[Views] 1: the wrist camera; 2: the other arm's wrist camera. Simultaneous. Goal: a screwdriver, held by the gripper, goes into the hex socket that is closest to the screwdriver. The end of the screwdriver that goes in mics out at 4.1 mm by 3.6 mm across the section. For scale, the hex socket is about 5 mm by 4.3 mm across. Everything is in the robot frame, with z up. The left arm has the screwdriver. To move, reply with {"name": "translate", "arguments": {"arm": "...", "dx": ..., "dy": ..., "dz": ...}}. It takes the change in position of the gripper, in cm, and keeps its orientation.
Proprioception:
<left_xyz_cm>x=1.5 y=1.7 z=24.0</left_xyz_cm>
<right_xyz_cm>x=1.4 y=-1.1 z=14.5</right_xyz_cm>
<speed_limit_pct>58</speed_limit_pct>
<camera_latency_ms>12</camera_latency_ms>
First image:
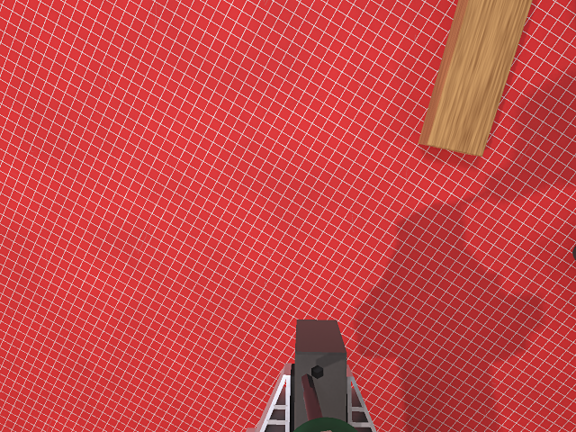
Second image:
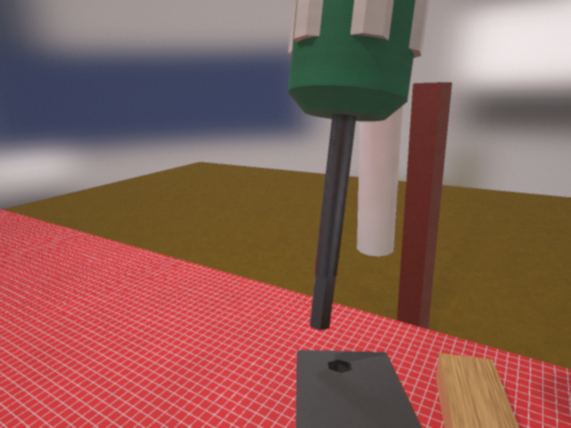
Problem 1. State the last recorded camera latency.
12 ms
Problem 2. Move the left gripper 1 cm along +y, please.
{"name": "translate", "arguments": {"arm": "left", "dx": 0.0, "dy": 1.0, "dz": 0.0}}
